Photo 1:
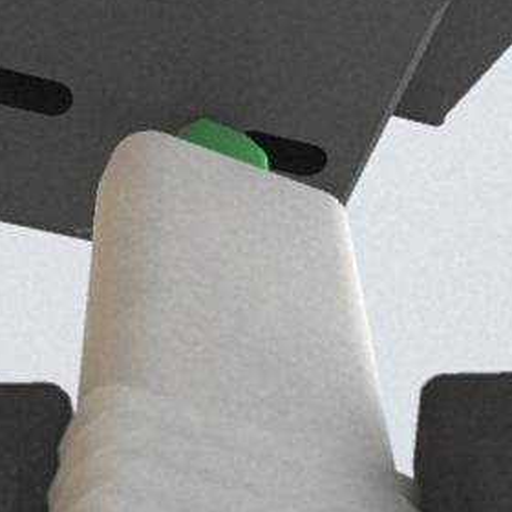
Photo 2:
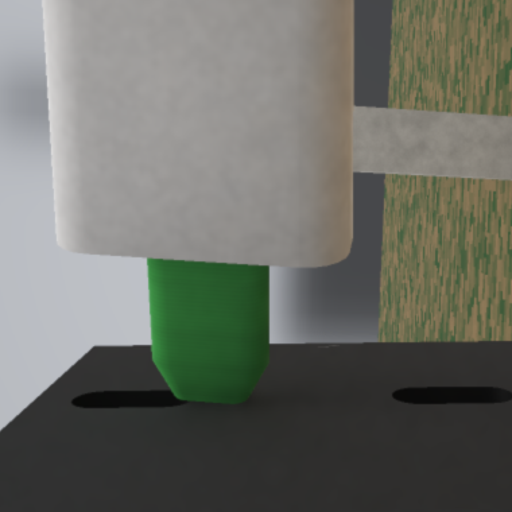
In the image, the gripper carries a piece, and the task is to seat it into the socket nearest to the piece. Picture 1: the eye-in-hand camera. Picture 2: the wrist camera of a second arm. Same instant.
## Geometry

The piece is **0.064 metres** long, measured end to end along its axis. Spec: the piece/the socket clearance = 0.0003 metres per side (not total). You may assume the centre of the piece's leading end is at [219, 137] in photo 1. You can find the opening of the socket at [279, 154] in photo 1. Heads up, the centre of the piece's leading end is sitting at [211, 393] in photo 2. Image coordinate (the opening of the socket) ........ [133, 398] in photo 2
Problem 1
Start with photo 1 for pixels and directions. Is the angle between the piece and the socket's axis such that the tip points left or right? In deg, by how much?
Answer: Left, 3 degrees

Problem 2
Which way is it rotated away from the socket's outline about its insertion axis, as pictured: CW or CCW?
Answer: CW

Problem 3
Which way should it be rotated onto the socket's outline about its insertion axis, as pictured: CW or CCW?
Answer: CCW

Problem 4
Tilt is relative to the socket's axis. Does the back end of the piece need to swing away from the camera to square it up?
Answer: Yes

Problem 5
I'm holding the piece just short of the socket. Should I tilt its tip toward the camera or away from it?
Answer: Toward the camera.

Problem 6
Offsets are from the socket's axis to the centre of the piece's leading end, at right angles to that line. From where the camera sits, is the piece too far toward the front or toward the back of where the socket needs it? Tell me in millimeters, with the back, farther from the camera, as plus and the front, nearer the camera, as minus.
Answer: -2.5 mm

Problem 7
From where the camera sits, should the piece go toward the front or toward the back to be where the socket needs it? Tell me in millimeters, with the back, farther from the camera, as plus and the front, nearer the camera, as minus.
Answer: +2.5 mm
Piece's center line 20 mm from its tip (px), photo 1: [226, 263]
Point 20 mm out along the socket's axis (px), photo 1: [287, 332]
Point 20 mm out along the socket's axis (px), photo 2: [124, 128]
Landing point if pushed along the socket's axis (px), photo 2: [212, 400]
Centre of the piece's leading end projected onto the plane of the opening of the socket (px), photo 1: [220, 133]
